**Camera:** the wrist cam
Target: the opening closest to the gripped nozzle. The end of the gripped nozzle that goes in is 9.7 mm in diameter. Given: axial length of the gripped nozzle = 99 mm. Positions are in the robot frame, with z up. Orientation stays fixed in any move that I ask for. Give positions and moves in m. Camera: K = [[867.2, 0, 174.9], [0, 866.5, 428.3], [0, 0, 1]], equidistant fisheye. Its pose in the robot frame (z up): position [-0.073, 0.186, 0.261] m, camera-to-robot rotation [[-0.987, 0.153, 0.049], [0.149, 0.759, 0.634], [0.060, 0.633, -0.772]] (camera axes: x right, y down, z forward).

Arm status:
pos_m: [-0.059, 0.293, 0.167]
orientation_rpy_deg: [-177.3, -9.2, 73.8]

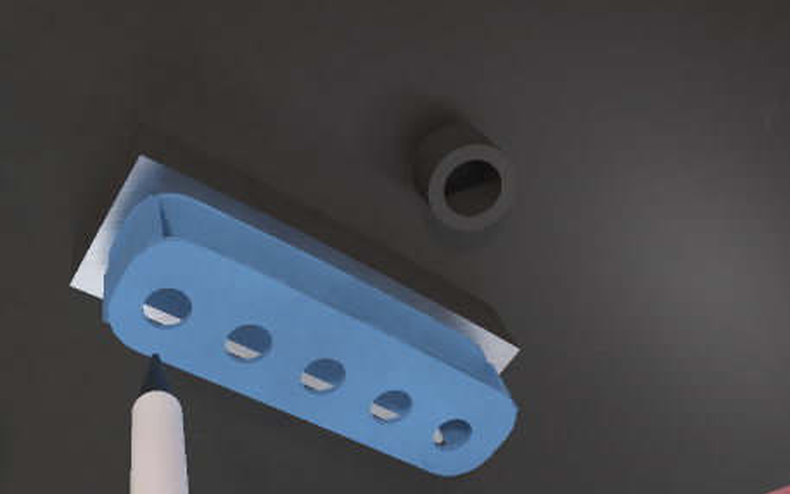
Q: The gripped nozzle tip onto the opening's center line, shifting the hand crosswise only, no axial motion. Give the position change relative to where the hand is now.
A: [-0.004, 0.001, 0.000]
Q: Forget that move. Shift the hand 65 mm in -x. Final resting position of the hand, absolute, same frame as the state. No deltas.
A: [-0.124, 0.293, 0.167]
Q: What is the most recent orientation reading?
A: [-177.3, -9.2, 73.8]
